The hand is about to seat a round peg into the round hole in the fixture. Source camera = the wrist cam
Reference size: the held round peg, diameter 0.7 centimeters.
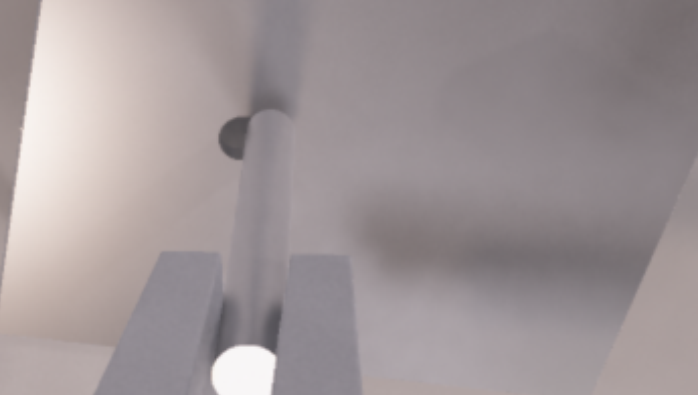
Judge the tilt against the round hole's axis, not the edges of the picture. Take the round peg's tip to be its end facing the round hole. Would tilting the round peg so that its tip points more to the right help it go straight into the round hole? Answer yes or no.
no
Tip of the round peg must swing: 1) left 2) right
1
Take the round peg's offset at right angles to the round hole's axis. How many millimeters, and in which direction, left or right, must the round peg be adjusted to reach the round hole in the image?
4 mm, left
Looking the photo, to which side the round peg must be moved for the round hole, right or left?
Left
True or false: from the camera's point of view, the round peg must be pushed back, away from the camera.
True
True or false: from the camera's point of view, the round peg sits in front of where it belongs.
True
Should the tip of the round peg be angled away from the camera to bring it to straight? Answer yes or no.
no
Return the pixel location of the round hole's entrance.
[242, 138]
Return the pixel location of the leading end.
[271, 132]
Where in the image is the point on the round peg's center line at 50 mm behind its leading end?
[255, 295]
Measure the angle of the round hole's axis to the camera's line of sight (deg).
26.9°
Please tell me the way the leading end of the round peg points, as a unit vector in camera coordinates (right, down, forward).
[-0.02, -0.47, 0.88]
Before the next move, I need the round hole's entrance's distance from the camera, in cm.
18.9 cm
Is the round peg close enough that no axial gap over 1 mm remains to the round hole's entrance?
no
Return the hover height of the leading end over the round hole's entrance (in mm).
3 mm
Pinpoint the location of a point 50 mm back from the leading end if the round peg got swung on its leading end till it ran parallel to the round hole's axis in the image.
[321, 330]
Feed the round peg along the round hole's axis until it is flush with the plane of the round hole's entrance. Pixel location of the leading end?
[268, 122]
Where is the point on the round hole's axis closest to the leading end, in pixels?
[245, 148]
